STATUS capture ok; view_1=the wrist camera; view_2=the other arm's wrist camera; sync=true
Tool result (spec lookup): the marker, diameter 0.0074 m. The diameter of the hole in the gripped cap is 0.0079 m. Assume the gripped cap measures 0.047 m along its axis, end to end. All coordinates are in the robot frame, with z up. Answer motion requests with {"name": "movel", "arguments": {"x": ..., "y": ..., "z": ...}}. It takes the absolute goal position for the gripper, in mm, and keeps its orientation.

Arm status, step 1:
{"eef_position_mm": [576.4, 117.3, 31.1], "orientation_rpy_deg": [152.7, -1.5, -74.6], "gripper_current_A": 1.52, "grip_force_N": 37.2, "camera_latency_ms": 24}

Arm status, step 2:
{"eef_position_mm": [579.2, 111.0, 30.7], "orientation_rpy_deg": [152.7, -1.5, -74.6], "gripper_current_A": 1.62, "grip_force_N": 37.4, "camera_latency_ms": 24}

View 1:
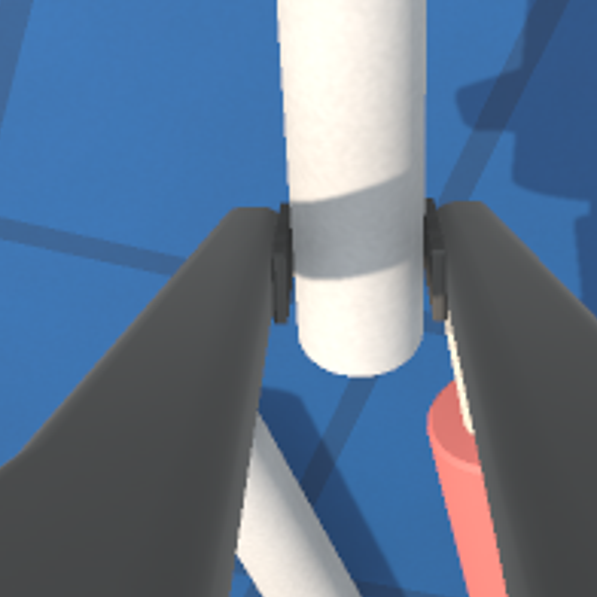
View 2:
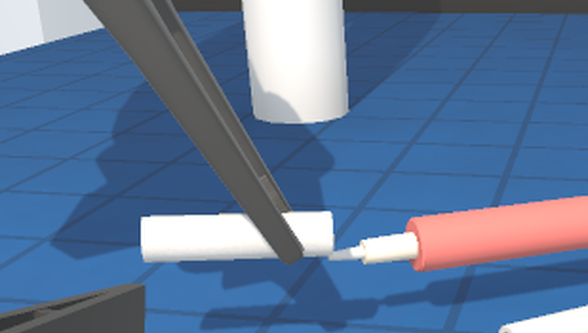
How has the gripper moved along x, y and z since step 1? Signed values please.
[2.8, -6.3, -0.4]
